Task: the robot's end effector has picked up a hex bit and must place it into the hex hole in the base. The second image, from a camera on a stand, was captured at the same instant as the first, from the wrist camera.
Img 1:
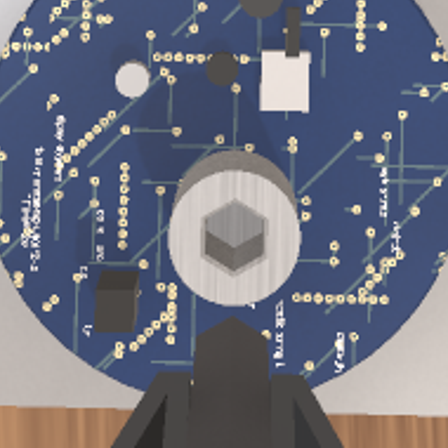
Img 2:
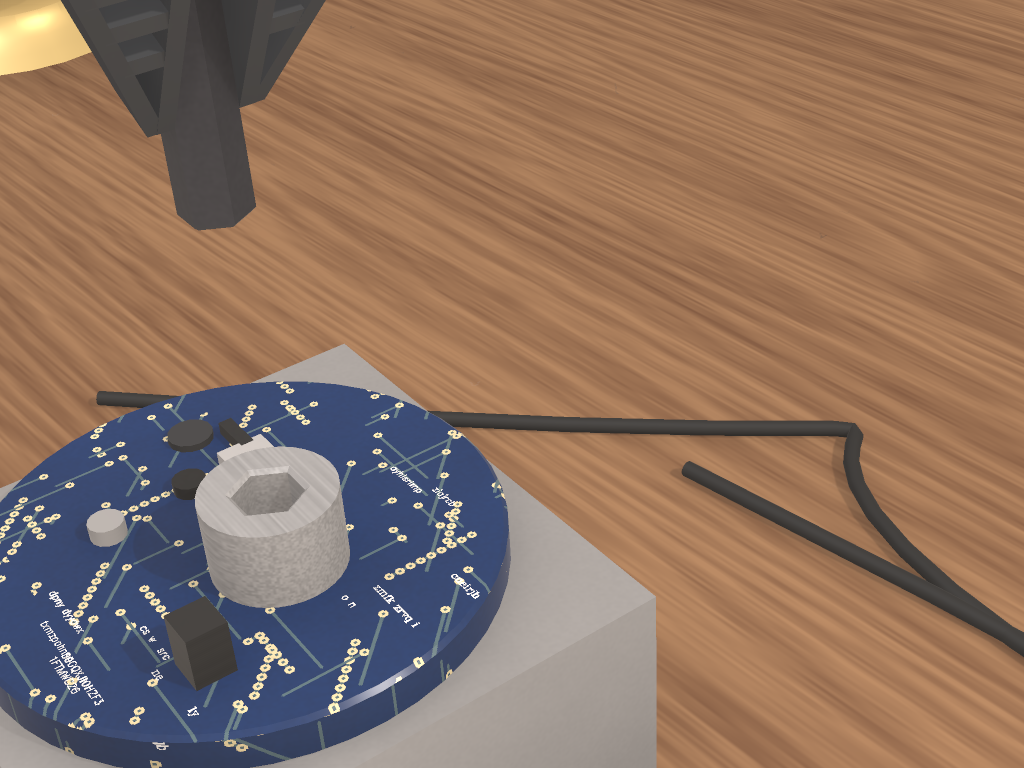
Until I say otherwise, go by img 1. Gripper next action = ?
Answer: It's lined up and straight, so guide it straight in.
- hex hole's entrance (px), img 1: [234, 238]
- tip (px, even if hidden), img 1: [231, 355]
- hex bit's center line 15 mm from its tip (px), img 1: [229, 416]
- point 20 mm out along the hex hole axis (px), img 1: [233, 287]
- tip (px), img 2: [217, 214]
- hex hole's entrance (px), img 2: [267, 490]
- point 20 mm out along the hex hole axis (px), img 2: [244, 363]
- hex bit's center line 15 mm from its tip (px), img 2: [195, 94]
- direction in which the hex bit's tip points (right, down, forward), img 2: [0.06, 0.82, 0.56]
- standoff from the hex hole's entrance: 41 mm
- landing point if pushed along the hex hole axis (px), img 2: [267, 490]
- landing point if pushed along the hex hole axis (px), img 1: [234, 238]
